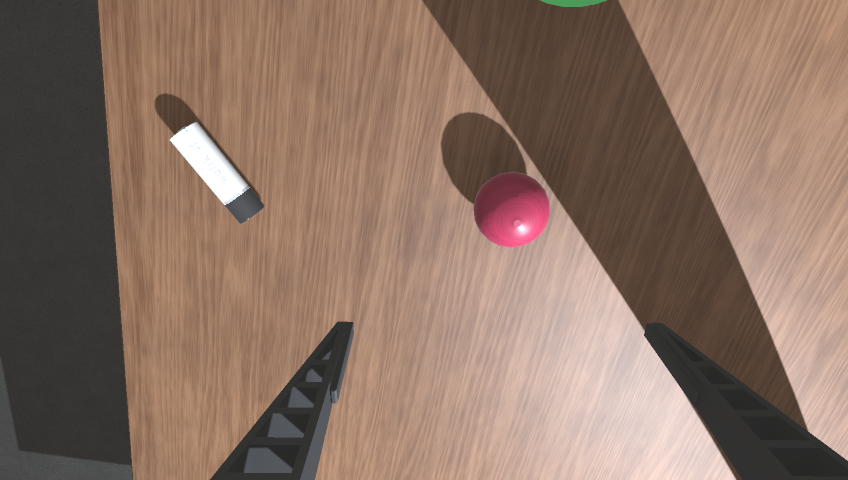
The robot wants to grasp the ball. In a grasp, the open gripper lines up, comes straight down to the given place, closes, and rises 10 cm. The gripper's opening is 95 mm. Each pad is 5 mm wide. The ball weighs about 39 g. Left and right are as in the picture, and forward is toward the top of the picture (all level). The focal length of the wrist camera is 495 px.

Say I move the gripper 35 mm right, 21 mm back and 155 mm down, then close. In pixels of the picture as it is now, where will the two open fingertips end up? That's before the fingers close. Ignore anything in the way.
(444, 217) and (594, 218)

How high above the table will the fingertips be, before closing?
44 mm

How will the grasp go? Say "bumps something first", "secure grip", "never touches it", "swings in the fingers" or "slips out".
slips out

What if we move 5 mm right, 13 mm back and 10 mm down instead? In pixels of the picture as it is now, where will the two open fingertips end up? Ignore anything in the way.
(374, 343) and (641, 344)

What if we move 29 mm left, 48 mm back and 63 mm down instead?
(317, 338) and (513, 339)

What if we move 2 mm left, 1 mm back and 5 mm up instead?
(346, 339) and (644, 341)

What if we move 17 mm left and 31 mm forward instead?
(290, 240) and (605, 241)
